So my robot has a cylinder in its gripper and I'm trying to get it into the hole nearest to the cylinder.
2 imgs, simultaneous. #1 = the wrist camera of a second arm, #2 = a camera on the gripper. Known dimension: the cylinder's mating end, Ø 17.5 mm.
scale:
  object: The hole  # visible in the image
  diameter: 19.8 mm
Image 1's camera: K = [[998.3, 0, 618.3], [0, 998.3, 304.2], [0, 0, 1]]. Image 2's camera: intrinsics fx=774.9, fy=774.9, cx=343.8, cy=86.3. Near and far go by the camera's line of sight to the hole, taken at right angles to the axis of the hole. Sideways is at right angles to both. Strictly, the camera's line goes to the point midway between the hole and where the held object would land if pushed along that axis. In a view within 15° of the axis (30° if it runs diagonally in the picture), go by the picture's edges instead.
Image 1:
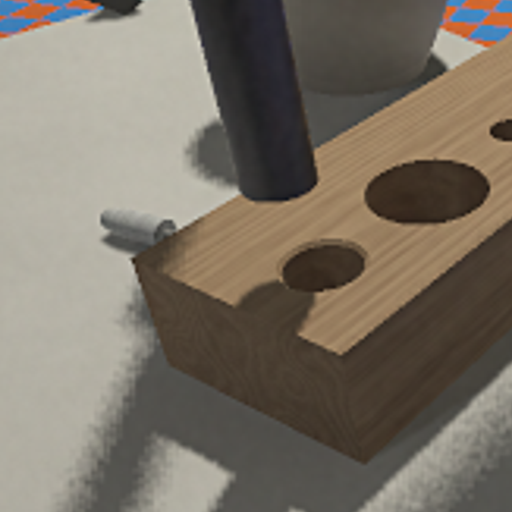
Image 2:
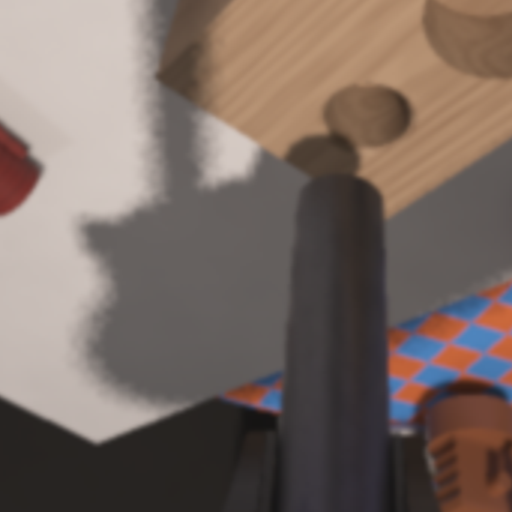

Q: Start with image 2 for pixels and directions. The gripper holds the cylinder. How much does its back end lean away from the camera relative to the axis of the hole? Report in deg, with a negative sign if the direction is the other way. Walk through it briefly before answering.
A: If it were straight, the cylinder would be seen about 49° from end-on
It's seen about 49° from end-on
Its back end leans 49 - 49 = 0°
Final answer: 0
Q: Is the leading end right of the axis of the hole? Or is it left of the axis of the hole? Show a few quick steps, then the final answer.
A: Leading end at (340, 203), hole at (367, 120)
Gap along the axis ≈ 23.9 mm
Pushed straight in, it lands at (341, 121)
Its miss has a component of 25.6 px left
Scale that way ≈ 4.5 px/mm
Offset = 25.6 / 4.5 = 5.7 mm
Final answer: left
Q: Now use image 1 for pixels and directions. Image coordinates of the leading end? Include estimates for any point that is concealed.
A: (279, 182)
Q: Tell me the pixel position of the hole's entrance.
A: (322, 264)
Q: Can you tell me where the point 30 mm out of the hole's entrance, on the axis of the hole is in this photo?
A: (300, 156)
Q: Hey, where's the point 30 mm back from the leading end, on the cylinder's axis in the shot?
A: (250, 58)
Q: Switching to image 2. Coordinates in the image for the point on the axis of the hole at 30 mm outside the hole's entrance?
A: (369, 227)
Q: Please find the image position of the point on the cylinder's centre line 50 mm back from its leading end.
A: (334, 458)
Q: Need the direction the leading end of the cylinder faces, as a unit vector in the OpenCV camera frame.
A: [0.01, -0.65, 0.76]
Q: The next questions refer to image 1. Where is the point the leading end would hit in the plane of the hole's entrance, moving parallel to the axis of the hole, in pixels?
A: (298, 267)
